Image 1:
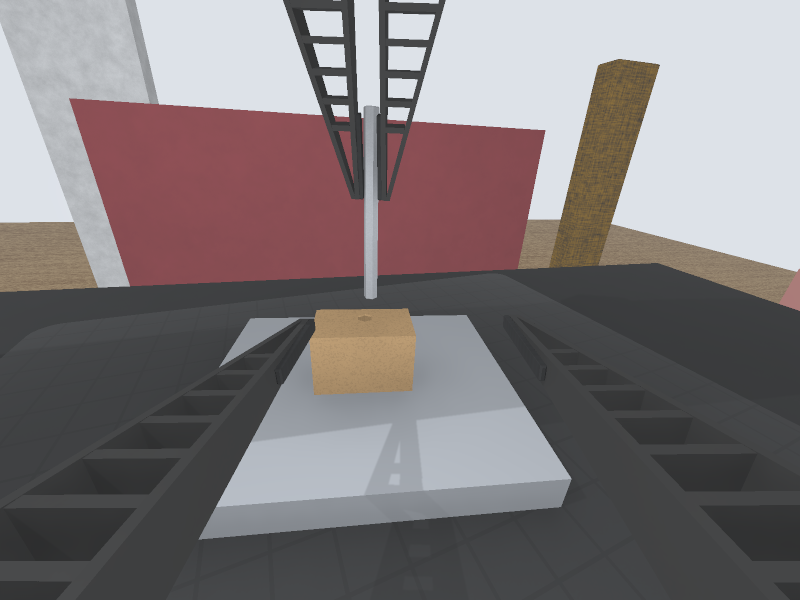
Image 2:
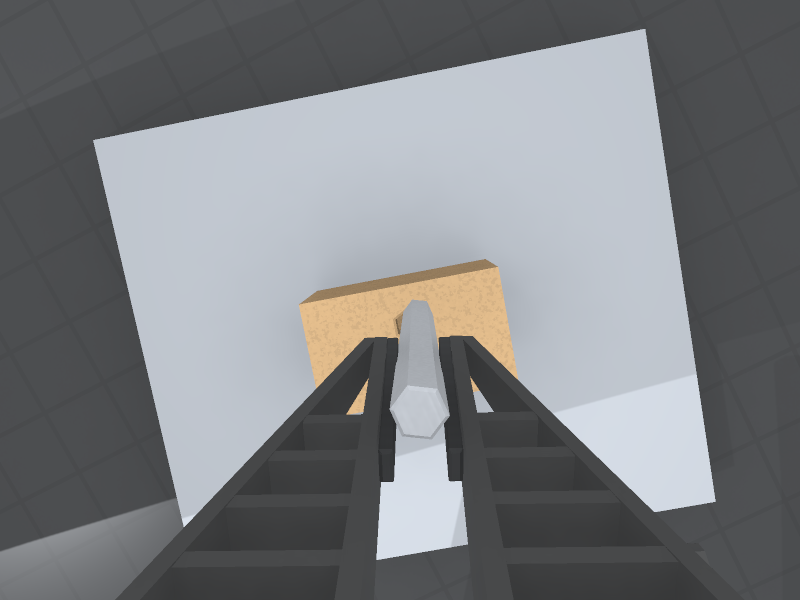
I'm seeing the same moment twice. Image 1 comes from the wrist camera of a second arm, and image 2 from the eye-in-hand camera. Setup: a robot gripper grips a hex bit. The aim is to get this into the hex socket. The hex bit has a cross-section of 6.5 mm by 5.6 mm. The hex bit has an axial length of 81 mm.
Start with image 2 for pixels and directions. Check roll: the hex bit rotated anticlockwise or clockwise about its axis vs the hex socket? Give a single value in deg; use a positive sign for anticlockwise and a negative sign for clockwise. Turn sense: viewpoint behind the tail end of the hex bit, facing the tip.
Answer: 13

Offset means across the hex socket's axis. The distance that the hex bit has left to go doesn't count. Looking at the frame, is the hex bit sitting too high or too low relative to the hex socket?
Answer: Too high

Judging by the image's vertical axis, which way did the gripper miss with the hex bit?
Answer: Up

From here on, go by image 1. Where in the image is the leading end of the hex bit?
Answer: (370, 297)

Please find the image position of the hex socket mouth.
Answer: (365, 317)

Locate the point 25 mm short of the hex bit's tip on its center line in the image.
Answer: (370, 247)

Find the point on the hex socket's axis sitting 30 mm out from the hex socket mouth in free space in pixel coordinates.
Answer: (364, 259)

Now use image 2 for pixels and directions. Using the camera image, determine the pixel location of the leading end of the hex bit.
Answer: (418, 312)

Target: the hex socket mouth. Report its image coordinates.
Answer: (409, 324)

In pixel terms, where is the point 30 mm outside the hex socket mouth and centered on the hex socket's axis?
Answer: (407, 348)

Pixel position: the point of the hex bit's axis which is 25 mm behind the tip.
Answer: (418, 330)

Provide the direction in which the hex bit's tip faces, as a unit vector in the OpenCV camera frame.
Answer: [0.02, -0.11, 0.99]

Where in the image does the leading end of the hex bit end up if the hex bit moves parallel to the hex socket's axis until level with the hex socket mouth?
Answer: (418, 307)

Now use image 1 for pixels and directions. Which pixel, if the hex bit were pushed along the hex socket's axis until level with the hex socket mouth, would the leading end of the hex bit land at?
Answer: (370, 314)
